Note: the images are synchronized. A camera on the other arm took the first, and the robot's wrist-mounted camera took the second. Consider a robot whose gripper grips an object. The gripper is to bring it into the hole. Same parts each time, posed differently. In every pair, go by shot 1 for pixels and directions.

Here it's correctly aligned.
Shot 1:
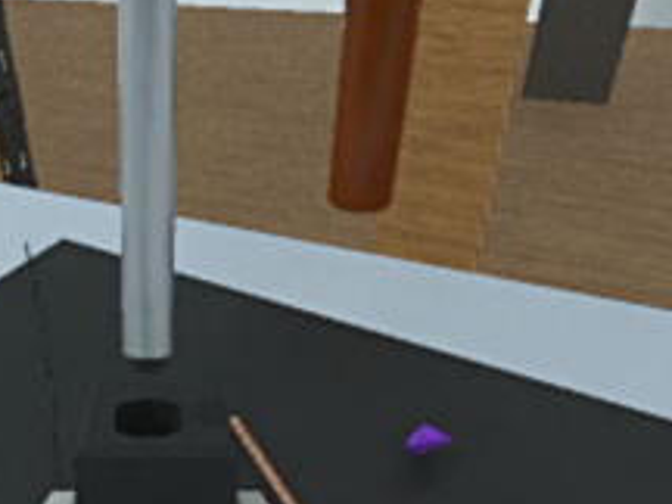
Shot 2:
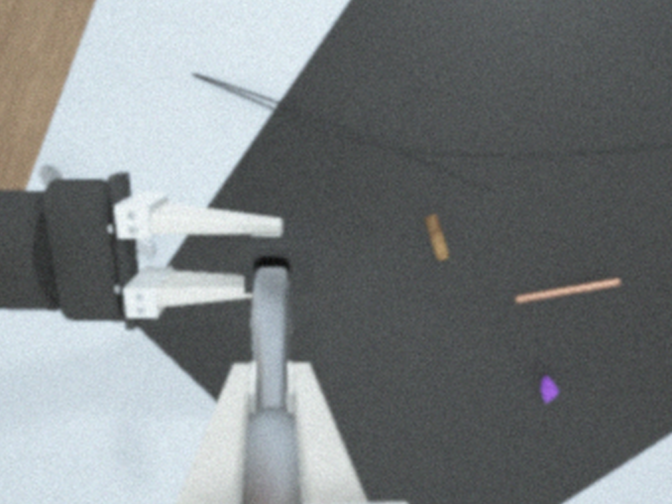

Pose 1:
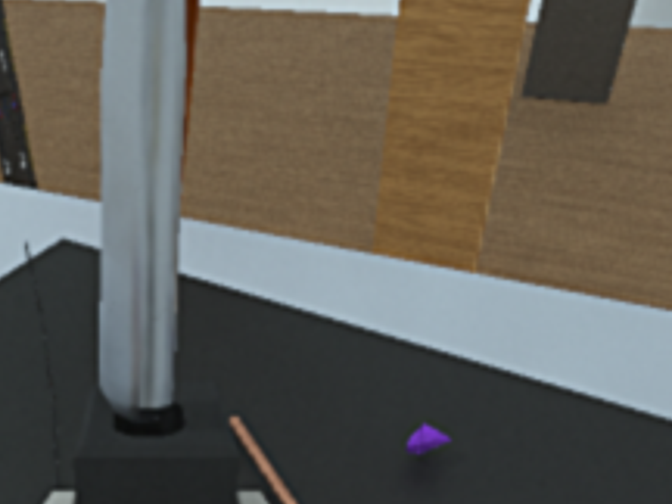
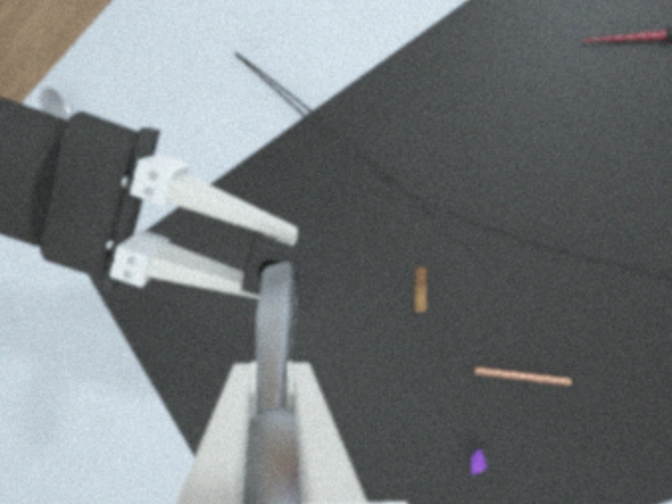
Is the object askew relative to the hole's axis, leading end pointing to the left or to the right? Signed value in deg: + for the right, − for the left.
-2
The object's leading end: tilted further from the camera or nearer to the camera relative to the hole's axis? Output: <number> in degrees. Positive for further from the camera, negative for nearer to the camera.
2
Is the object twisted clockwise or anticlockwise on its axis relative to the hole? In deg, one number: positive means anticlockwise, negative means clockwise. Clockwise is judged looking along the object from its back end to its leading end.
36
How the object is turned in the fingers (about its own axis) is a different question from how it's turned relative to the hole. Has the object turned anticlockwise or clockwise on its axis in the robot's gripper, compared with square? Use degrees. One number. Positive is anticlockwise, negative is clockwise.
18
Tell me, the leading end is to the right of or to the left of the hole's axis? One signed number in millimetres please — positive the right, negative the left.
-2.4
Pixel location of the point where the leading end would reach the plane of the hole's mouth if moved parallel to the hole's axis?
(135, 417)

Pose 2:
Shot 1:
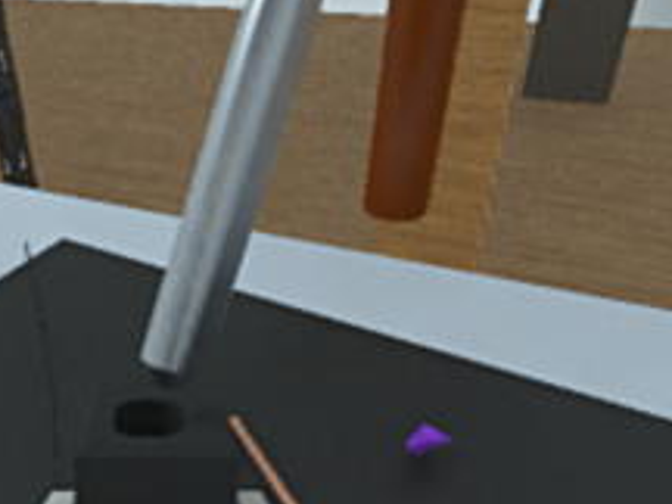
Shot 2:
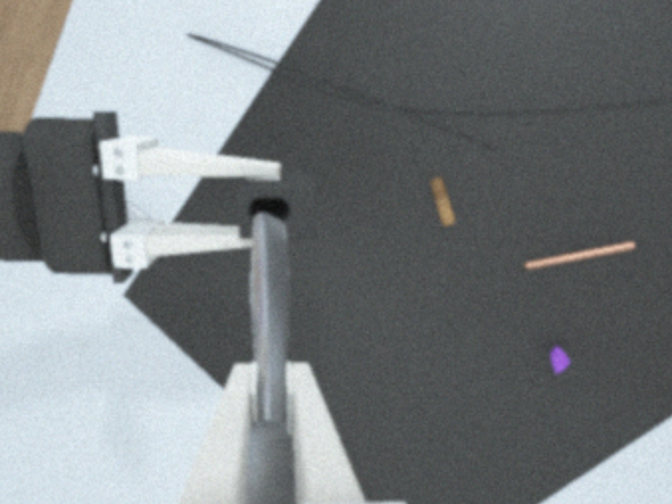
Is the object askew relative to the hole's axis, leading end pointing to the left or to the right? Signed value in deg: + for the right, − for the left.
-16
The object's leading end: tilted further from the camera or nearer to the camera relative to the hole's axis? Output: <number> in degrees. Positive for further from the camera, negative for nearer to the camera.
-1
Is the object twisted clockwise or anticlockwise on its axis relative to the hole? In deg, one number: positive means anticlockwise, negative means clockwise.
-31
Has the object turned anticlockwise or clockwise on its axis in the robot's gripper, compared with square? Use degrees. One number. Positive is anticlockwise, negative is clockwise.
-31
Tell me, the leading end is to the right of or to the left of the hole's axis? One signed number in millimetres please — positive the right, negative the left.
3.6
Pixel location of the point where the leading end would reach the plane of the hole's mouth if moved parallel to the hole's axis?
(168, 416)

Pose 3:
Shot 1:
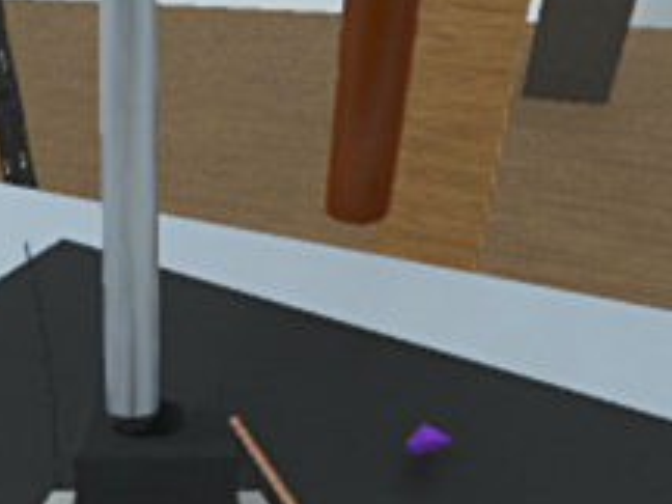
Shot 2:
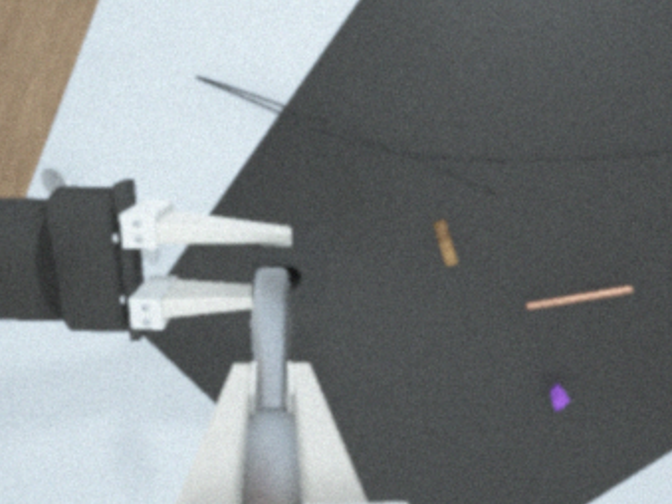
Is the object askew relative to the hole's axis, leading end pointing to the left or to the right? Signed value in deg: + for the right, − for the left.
0
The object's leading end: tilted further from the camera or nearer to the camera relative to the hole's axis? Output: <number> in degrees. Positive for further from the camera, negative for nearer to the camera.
0
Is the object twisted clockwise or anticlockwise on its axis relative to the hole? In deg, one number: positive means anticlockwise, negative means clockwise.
0
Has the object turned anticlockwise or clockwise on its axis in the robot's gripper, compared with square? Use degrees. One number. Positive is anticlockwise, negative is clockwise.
0
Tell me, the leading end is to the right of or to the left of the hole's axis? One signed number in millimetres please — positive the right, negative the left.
-2.8
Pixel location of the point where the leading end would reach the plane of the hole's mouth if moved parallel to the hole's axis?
(133, 426)
